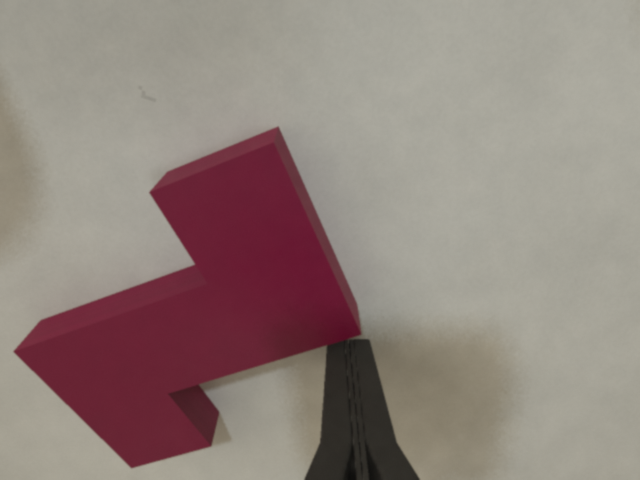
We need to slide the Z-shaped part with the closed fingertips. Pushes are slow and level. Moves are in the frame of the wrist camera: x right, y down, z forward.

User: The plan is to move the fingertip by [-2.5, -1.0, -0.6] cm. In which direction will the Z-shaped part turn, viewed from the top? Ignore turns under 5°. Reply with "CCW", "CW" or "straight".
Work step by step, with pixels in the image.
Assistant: The push goes from [346, 363] to [241, 326].
In the image, it goes mostly left.
The center of mass is at [192, 327].
The push's line passes above the center of mass.
Pushing left, above the center of mass, turns it counterclockwise.
Answer: CCW

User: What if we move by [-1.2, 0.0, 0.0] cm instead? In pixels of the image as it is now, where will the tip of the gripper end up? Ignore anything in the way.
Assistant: [300, 363]
